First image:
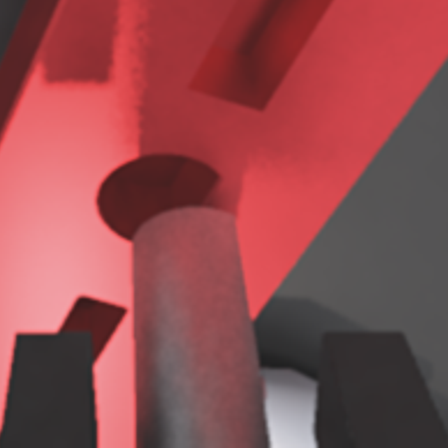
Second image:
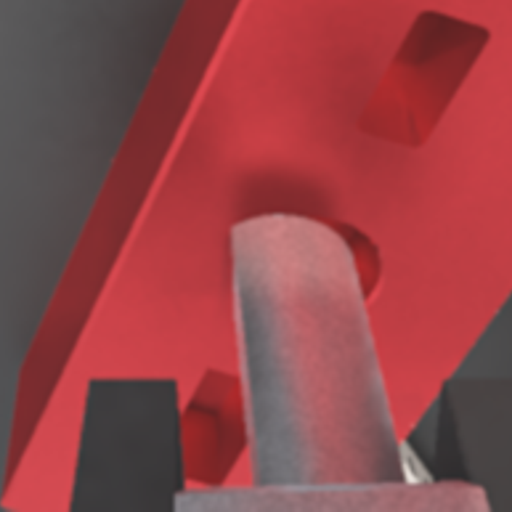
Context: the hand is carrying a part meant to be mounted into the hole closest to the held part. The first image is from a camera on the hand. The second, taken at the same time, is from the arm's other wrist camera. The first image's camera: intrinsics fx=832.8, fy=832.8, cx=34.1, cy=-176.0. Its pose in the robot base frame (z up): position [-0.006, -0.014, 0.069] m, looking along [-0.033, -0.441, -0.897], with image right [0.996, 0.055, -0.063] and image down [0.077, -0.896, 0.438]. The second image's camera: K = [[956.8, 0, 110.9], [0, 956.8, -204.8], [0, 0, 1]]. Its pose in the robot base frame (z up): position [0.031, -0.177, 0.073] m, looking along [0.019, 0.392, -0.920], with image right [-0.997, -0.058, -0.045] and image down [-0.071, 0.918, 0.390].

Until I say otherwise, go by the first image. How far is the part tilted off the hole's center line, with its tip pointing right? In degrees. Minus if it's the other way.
1
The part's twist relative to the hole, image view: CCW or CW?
CCW
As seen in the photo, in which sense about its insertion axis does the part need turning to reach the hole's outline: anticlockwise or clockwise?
clockwise
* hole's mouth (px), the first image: [163, 203]
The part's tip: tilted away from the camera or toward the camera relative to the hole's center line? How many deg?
away, 1 degree
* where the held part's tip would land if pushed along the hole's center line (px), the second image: [273, 244]
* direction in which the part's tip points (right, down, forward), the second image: [0.02, -0.40, 0.92]
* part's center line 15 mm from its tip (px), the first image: [209, 386]
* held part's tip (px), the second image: [276, 268]
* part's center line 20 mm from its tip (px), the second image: [309, 481]
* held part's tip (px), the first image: [196, 250]
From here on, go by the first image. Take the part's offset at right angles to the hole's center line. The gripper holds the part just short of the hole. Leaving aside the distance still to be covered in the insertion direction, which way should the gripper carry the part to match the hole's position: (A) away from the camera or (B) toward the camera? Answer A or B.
B
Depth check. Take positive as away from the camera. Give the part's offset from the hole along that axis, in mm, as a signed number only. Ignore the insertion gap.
+4
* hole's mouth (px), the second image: [307, 273]
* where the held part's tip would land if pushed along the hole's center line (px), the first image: [193, 228]
